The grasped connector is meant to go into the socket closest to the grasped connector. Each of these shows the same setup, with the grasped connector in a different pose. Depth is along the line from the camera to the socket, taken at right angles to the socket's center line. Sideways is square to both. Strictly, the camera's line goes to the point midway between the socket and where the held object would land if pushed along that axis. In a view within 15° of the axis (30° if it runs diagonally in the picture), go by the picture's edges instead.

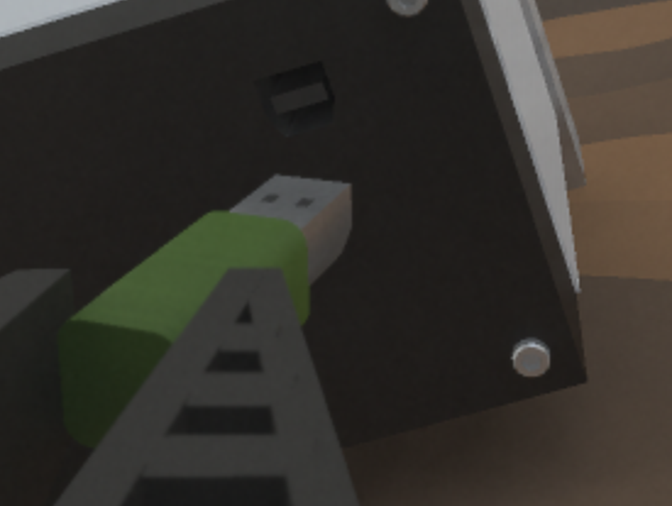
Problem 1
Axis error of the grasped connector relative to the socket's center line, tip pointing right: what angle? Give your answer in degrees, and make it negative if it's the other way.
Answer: 17

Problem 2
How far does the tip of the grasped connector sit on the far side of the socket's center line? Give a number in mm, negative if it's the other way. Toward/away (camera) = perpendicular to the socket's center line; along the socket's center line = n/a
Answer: 1.5

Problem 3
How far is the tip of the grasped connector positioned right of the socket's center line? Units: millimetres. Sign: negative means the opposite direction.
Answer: 6.0
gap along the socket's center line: 21.1 mm

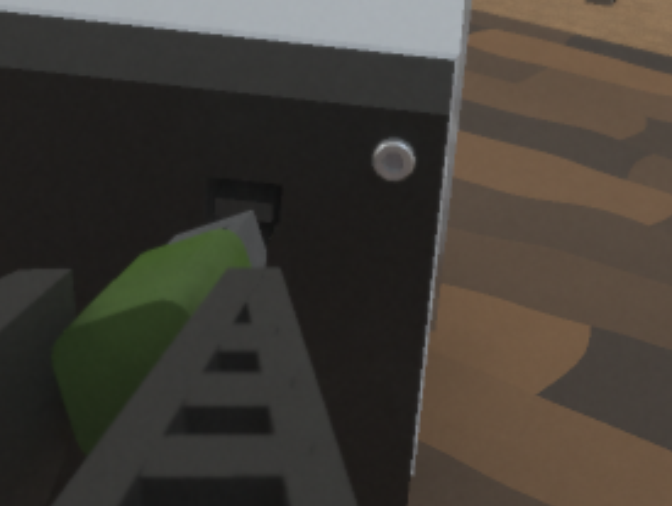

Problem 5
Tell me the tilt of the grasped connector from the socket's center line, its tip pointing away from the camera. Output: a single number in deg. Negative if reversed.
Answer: 10

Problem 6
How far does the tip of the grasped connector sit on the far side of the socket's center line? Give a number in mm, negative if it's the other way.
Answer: -1.4

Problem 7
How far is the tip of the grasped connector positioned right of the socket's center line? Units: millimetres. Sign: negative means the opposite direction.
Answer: 0.5
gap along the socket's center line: 12.6 mm

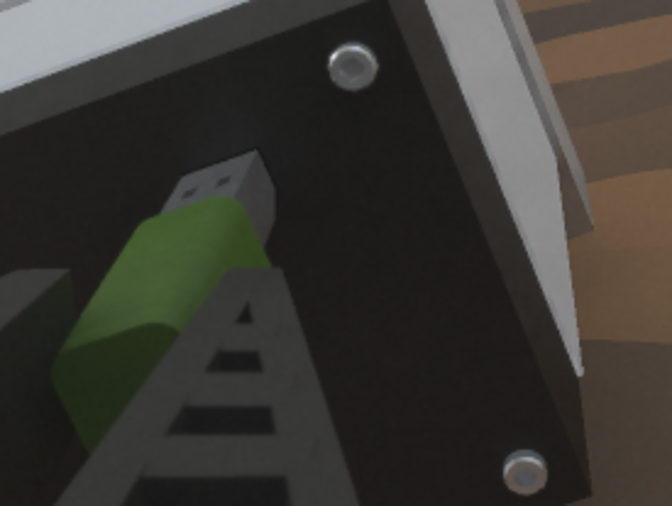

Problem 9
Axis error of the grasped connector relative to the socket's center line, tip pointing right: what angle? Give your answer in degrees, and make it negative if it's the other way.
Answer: 0

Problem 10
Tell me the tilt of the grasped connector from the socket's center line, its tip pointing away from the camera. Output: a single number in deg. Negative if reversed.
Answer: 0

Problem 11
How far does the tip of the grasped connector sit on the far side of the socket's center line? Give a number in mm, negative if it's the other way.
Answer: 0.0

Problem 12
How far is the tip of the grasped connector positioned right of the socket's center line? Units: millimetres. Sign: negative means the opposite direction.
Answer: 0.0
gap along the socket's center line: 0.2 mm
